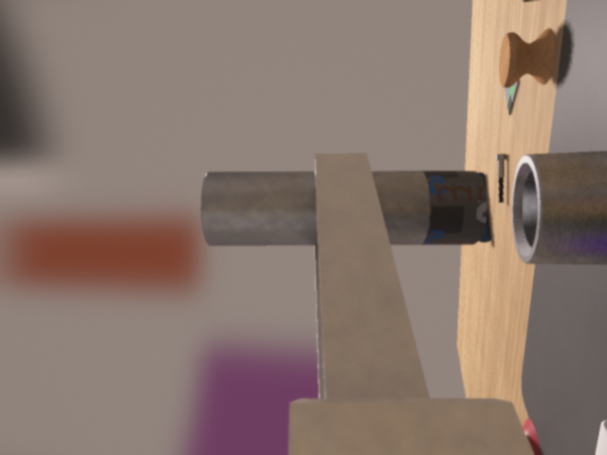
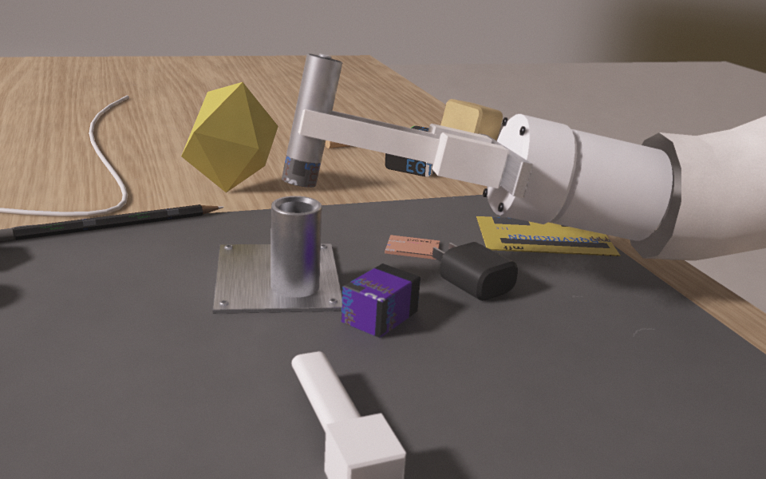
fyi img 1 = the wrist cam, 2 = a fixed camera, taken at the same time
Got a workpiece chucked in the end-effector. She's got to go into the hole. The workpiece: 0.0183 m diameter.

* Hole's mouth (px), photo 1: (524, 209)
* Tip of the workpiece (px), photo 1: (472, 207)
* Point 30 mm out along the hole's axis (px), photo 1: (397, 211)
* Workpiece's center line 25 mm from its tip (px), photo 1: (371, 208)
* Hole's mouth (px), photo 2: (296, 204)
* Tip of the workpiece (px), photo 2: (298, 182)
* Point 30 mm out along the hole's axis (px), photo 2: (297, 150)
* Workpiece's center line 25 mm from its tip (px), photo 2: (308, 135)
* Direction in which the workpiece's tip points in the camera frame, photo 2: [-0.23, 0.94, 0.25]
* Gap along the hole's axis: 11.9 mm
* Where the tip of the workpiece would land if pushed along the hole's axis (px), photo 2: (298, 203)
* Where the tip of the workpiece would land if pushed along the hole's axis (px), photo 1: (525, 206)
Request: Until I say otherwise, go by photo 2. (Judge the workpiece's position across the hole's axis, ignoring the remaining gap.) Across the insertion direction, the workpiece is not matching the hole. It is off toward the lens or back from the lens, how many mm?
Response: Back from the lens, 1.3 mm.
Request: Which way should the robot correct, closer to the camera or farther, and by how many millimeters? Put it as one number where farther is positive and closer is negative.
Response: -1.3 mm
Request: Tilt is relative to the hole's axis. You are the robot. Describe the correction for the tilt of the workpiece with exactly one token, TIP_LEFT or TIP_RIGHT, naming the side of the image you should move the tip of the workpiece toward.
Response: TIP_RIGHT
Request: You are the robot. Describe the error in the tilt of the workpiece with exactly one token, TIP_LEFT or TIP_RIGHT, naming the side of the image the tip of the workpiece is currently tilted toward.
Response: TIP_LEFT
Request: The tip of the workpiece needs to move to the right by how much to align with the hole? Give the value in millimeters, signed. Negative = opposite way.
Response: -0.9
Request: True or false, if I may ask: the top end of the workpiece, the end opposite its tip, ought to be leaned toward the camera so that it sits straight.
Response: True
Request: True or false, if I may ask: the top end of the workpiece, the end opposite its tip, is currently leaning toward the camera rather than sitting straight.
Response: False
